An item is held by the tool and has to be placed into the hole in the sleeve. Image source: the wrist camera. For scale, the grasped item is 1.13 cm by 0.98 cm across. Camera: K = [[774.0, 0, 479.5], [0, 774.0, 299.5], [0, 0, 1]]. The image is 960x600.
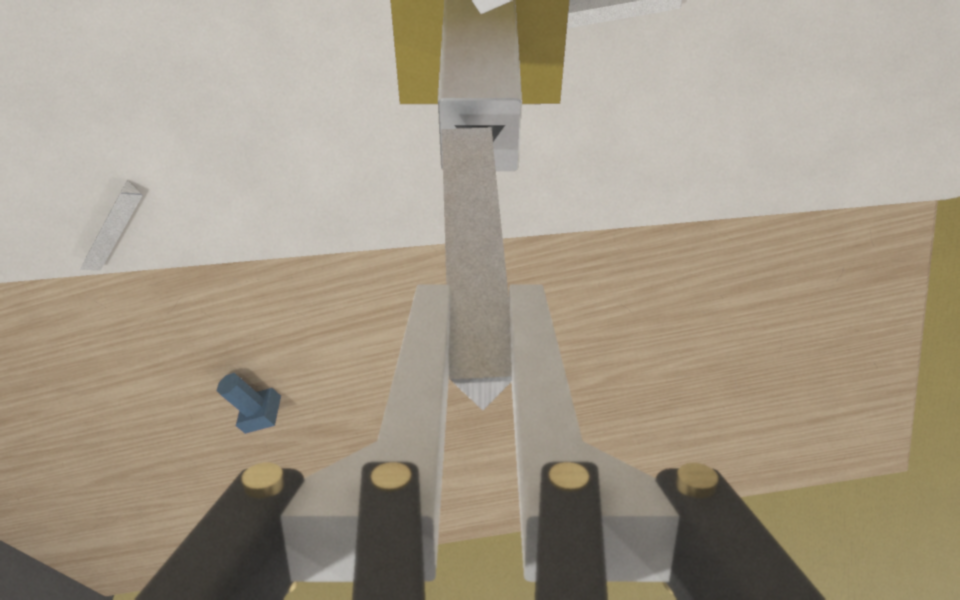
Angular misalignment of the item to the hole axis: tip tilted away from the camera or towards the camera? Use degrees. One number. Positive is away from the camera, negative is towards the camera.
0.0
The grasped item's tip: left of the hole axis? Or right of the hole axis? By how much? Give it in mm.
left, 3.1 mm
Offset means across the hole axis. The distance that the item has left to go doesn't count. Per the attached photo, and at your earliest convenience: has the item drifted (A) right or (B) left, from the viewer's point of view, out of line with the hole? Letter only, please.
B
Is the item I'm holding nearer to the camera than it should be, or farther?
It's nearer than it should be.
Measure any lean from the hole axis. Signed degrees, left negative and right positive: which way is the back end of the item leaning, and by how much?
+2.9°
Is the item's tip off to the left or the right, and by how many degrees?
The left, 2.9°
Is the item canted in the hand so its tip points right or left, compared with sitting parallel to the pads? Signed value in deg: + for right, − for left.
-2.9
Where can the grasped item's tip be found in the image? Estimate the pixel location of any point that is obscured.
(466, 138)
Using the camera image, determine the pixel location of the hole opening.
(479, 137)
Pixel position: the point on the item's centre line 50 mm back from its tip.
(477, 300)
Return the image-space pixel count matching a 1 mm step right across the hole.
4.2
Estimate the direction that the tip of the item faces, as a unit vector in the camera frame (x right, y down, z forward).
[-0.05, -0.74, 0.67]
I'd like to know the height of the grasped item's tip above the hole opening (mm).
5.0 mm
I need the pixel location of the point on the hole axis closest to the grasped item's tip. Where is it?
(479, 150)
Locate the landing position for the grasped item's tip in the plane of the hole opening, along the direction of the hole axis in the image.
(466, 125)
